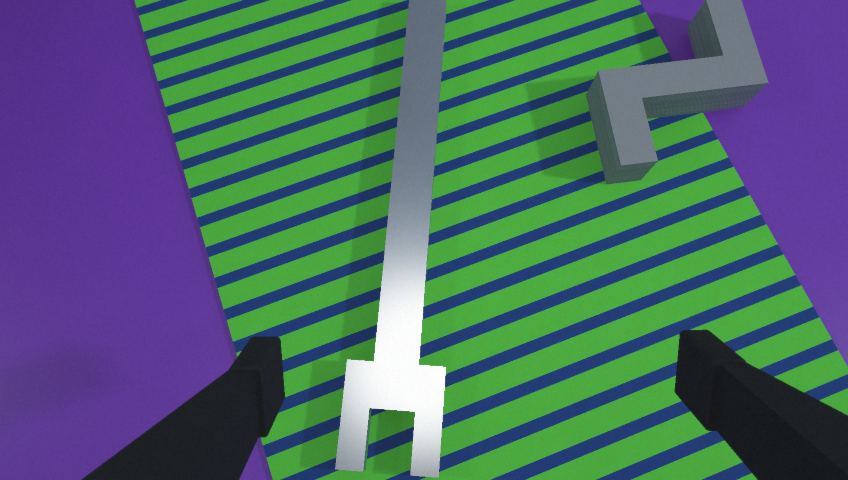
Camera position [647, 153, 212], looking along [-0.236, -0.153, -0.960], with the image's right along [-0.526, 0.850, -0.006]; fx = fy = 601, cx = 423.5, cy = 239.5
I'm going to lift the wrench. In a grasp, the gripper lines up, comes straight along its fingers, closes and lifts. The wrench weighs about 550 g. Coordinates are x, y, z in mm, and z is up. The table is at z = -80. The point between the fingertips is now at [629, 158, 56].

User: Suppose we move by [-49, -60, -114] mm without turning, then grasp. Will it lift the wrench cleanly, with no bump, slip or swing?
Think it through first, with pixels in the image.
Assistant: Open fingertips: [295, 227] and [507, 224]
Their height above the table: 22 mm
Way in: clear.
Between the pads: nothing. They close 7 mm short of it.
Answer: No
